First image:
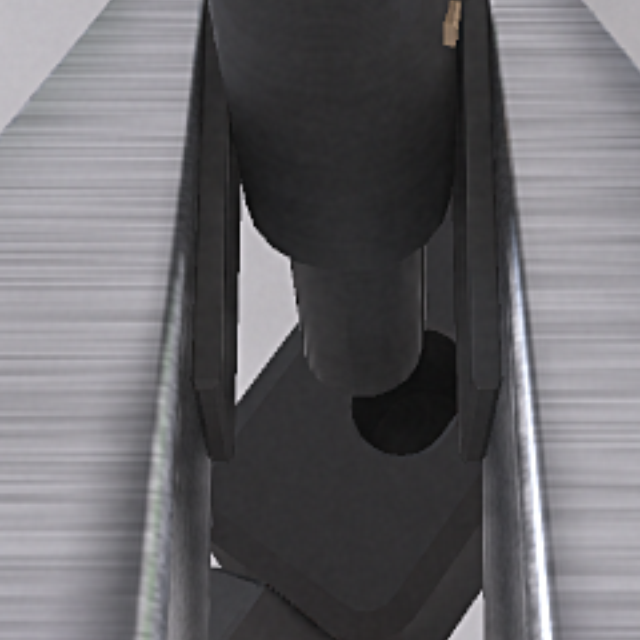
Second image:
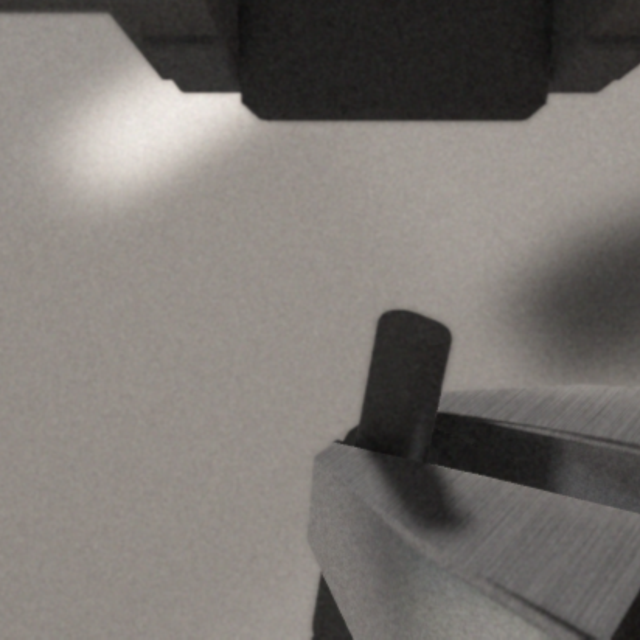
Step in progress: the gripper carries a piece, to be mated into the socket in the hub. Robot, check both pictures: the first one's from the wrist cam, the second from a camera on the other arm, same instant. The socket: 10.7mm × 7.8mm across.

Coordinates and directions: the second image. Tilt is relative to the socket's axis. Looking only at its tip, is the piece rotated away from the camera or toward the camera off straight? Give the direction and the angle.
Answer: Toward the camera, 5°
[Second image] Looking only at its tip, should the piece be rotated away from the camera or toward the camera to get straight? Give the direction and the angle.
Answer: Away from the camera, 5°
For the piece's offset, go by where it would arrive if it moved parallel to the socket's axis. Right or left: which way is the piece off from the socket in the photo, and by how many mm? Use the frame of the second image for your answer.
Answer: Right, 4.0 mm
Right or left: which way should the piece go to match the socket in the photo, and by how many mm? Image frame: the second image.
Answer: Left, 4.0 mm
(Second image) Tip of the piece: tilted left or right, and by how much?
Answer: Right by 9°
